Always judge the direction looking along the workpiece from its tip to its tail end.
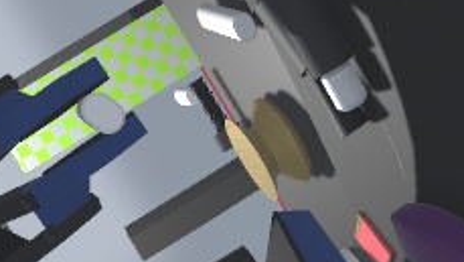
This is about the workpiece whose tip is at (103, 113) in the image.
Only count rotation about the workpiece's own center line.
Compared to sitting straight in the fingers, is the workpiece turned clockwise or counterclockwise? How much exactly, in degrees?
counterclockwise, 17°
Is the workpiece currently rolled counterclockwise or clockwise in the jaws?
counterclockwise
